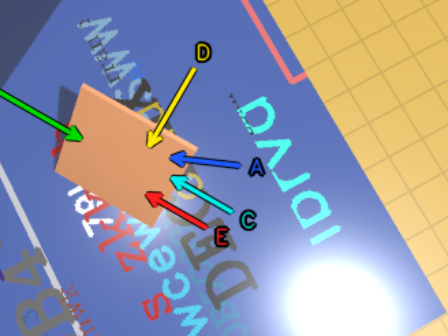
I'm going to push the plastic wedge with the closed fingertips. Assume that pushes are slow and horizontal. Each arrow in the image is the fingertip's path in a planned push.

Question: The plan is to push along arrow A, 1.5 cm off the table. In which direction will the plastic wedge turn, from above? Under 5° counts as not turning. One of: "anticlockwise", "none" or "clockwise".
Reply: none
